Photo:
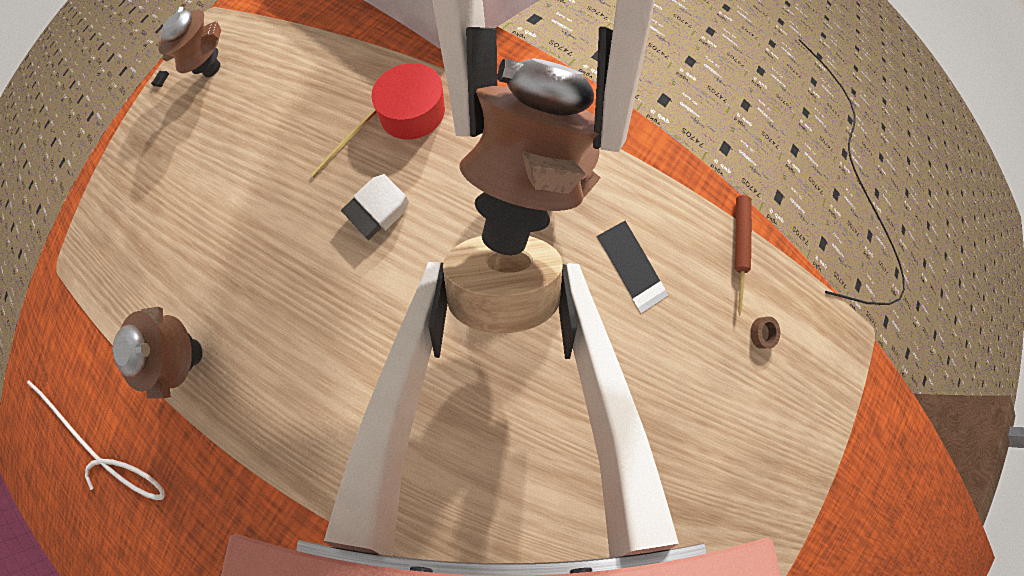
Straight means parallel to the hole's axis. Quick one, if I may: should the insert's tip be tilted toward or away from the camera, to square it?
Toward
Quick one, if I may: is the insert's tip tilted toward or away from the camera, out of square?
Away
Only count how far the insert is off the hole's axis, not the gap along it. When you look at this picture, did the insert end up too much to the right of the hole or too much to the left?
left
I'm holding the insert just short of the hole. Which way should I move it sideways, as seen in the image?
Right.
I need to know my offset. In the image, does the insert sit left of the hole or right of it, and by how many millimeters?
Left of it, 2.2 mm
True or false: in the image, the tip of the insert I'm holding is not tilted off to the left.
False
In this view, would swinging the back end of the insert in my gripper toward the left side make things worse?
No
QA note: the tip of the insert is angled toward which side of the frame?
Left
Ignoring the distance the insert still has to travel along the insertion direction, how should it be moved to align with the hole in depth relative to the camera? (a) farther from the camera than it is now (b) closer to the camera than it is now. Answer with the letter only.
a
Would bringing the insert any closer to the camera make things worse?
Yes
